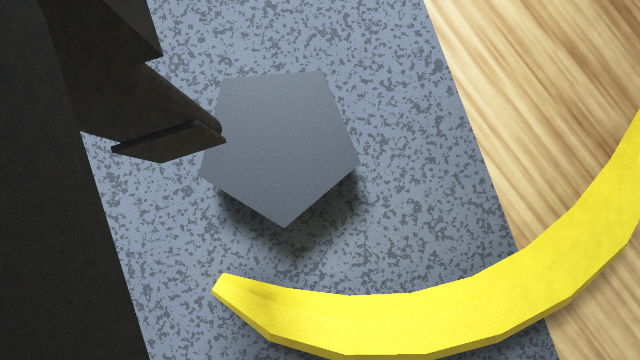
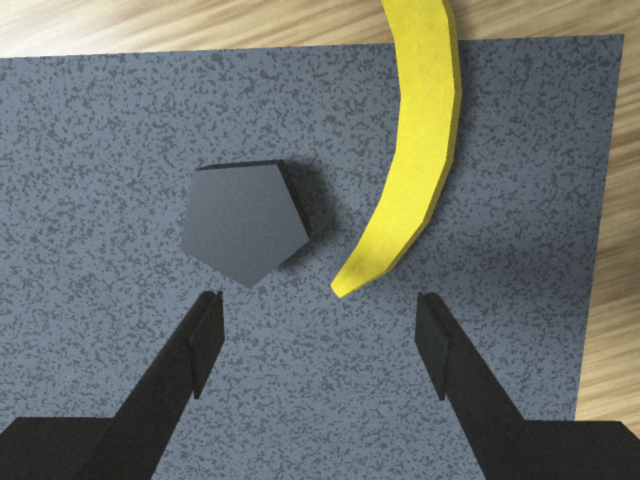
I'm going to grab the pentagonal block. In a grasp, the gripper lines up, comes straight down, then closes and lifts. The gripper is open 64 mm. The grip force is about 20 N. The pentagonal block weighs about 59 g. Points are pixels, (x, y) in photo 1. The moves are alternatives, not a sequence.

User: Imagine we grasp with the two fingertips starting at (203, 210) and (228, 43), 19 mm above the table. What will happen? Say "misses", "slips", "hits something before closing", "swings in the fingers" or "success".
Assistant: success

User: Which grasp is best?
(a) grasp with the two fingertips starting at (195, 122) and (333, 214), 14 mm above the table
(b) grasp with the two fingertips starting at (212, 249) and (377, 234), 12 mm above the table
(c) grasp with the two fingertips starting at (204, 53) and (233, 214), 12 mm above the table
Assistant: (a)

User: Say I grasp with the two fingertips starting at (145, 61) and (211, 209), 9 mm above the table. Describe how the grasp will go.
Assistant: A finger catches its edge, and pushes it aside.

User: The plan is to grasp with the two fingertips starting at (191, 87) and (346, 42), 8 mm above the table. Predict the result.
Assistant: A finger catches its edge, and pushes it aside.

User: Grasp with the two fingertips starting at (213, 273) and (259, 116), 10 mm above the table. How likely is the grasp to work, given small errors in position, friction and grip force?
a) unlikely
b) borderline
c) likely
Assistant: a

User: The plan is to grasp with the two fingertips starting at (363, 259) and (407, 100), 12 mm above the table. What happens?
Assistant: The fingers miss it, and close on air.

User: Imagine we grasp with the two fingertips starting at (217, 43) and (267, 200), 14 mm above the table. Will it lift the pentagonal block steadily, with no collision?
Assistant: No

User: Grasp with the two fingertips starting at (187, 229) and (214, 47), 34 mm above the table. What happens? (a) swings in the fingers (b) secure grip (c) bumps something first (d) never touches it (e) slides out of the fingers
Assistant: d
